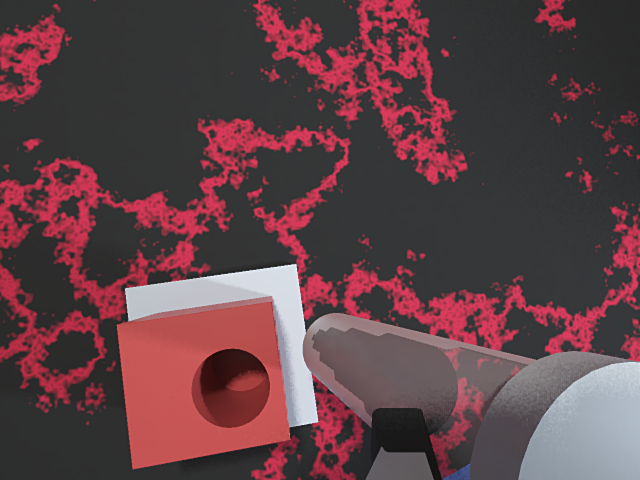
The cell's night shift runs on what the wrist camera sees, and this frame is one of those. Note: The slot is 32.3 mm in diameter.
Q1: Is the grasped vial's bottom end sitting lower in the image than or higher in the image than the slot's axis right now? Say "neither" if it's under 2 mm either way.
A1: higher

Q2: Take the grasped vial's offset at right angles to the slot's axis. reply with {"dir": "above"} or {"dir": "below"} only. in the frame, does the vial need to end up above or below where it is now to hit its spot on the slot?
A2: {"dir": "below"}

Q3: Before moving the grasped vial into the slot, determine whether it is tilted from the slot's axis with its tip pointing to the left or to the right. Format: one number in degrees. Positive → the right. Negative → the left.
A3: -8

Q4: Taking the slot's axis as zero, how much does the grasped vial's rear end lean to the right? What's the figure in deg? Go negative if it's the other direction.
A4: 8

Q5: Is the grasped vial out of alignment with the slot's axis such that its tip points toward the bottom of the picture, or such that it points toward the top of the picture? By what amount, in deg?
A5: 0°

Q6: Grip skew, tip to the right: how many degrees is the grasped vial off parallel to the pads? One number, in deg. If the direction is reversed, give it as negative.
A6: -14
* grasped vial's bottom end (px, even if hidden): (335, 347)
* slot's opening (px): (231, 387)
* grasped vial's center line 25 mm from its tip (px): (354, 357)
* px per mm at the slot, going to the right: 2.4
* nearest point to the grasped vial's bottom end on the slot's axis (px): (229, 390)
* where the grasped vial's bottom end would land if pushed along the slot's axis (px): (333, 345)
